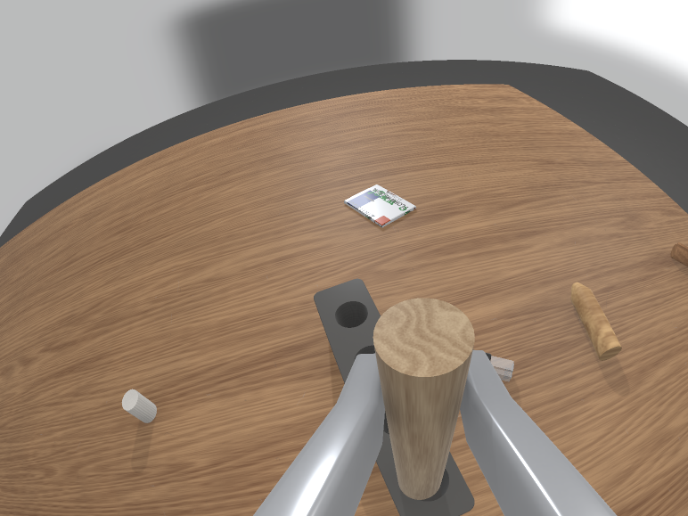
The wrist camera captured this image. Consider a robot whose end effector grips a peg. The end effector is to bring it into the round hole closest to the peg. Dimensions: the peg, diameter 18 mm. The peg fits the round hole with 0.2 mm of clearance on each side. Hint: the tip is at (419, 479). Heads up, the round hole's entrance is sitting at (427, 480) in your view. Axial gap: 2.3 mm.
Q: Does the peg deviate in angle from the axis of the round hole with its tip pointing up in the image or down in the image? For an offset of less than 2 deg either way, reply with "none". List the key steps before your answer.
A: Tip at (419, 479)
50 mm back along its center line: (421, 434)
If it were straight, that would be at (423, 449)
The difference has a component of 15.8 px up in the image
At about 3.33 px/mm, that's 15.8 / 3.33 = 4.7 mm
Its upper end leans asin(4.7 / 50) = 5° that way, so its tip points down in the image
=> down
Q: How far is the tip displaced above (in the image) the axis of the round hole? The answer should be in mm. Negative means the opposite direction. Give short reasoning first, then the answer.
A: Tip at (419, 479), round hole at (427, 480)
Gap along the axis ≈ 2.3 mm
Pushed straight in, it lands at (419, 480)
Its miss has a component of 0.6 px up in the image
Scale that way ≈ 2.26 px/mm
Offset = 0.6 / 2.26 = 0.3 mm
=> 0.3
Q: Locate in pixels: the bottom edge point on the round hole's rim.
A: (428, 501)
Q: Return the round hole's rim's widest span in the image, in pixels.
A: 43 px
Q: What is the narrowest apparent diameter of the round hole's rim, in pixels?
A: 41 px
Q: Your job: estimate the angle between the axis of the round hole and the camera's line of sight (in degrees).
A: 10 deg
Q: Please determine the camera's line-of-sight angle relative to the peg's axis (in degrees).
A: 15 deg
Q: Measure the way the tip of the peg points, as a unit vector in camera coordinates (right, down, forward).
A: [0.05, 0.65, 0.76]
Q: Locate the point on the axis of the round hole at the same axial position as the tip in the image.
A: (428, 479)
